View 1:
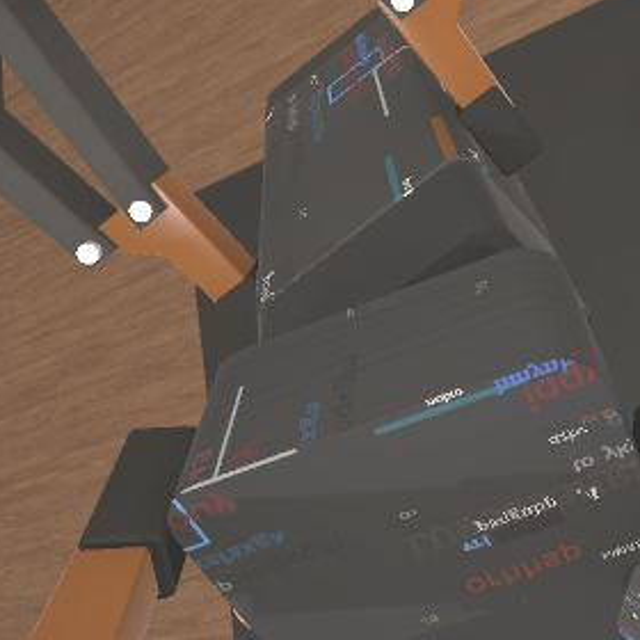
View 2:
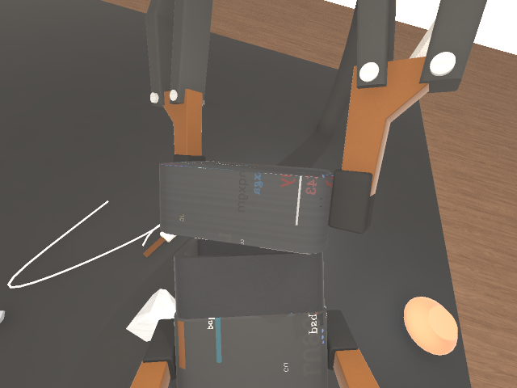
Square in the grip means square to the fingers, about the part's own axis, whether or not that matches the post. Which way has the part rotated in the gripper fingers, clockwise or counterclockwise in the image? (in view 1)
Counterclockwise
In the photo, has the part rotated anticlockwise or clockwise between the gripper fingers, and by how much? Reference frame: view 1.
It has rotated 22° anticlockwise between the fingers.
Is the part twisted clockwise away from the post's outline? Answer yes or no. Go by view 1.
Yes
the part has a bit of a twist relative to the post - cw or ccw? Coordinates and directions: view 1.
cw
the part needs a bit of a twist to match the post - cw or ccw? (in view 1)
ccw
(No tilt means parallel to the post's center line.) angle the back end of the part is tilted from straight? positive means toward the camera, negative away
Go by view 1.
+6°
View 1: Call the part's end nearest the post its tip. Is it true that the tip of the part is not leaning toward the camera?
Yes
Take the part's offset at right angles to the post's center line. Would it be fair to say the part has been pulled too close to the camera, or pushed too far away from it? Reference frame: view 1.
pulled
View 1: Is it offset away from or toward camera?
Toward
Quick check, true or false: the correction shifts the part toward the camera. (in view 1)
False
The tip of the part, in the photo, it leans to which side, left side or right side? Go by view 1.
right
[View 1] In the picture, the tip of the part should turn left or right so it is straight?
left
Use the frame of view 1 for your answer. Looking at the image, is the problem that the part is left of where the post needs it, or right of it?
It's left of it.
